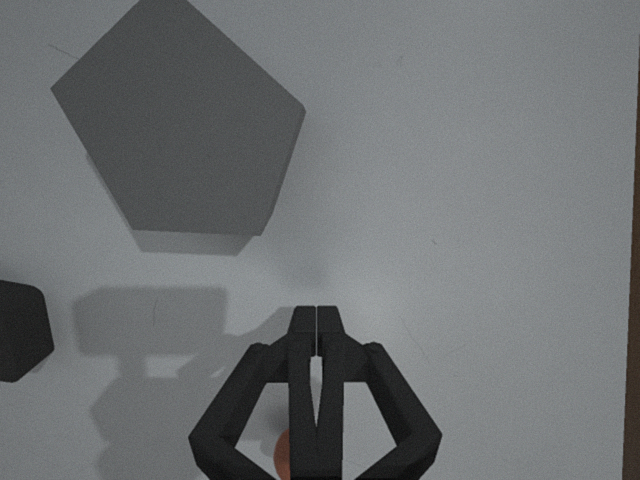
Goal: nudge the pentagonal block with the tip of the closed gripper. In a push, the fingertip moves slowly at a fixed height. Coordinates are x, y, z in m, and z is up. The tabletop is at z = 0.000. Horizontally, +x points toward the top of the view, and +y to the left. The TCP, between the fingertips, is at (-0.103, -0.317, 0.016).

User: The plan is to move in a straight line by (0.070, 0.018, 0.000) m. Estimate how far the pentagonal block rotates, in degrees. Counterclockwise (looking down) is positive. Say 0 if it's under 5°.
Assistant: 15
